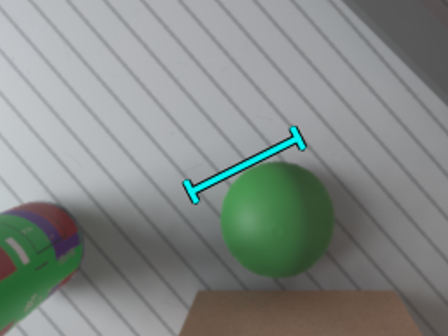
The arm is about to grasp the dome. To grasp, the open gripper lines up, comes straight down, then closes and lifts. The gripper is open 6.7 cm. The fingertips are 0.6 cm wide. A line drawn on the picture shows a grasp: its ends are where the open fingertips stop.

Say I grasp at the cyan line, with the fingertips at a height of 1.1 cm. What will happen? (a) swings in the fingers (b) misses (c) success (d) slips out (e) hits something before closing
b
